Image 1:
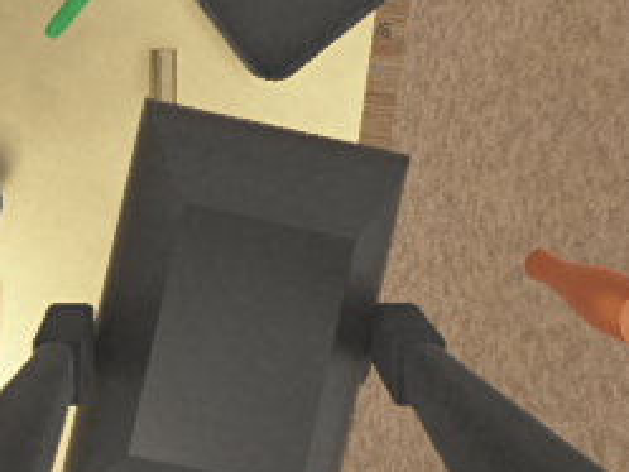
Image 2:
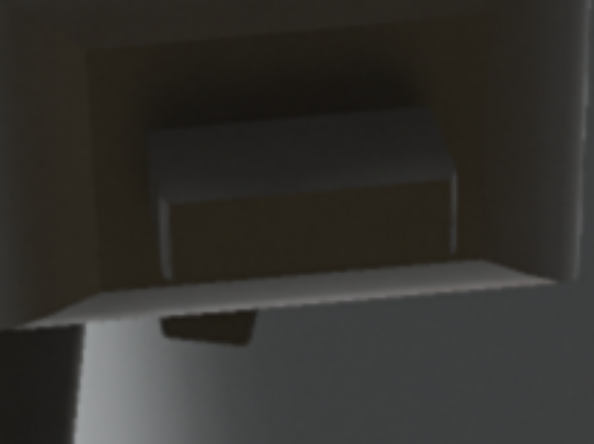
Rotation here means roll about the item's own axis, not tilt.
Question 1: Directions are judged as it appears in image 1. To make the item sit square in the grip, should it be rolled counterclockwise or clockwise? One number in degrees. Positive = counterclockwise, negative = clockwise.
+12.5

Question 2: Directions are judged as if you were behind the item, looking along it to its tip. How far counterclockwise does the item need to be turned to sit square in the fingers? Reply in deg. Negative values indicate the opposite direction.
+12.5
